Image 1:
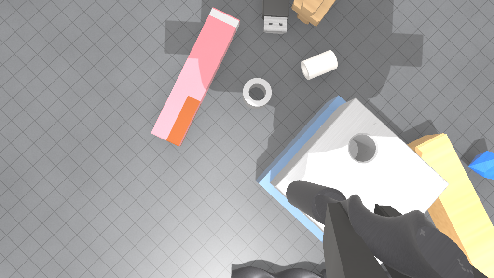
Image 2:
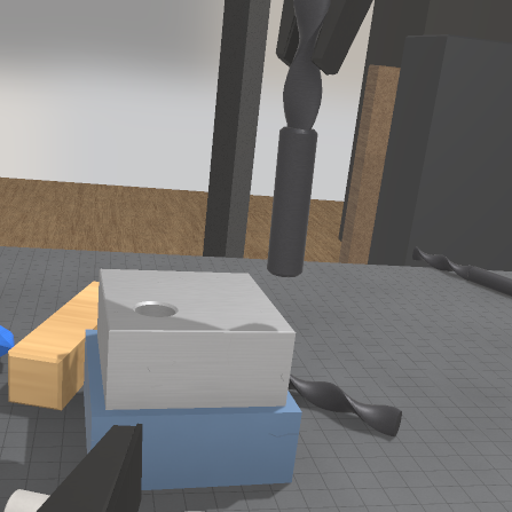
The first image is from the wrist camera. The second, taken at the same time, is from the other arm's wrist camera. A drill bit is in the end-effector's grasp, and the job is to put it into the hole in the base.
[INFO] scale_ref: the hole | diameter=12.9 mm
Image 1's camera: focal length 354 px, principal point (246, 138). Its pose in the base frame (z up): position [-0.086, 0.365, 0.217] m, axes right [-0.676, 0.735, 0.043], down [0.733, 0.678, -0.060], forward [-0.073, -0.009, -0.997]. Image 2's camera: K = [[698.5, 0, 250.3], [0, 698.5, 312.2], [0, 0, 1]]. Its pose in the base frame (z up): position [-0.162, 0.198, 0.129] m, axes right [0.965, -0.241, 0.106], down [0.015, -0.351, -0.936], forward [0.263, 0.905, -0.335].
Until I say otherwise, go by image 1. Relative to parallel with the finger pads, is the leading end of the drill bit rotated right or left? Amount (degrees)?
Left, 3°
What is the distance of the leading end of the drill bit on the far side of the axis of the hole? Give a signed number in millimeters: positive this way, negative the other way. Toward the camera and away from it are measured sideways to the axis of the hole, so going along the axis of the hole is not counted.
-32
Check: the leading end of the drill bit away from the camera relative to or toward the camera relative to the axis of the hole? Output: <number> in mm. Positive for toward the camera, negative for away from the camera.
32
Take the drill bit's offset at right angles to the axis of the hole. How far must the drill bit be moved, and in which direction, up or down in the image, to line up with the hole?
23 mm up
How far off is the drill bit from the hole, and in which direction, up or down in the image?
23 mm down
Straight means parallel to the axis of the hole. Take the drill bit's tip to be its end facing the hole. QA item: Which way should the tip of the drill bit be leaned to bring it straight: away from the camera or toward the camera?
The tip should be leaned 2° away from the camera.
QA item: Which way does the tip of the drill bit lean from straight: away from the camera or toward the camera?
The tip leans 2° toward the camera.
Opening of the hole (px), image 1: (363, 147)
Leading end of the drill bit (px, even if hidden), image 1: (298, 193)
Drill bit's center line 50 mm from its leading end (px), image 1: (338, 210)
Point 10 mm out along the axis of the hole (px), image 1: (371, 147)
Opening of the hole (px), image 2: (155, 308)
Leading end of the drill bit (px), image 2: (284, 273)
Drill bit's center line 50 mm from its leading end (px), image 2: (301, 105)
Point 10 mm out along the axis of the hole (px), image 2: (157, 279)
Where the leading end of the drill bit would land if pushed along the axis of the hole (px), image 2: (277, 323)
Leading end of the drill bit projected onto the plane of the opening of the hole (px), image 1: (291, 190)
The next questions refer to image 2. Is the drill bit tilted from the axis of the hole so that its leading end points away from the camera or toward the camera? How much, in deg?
Toward, 1°
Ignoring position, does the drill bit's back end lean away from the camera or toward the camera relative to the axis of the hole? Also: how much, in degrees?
Away, 1°
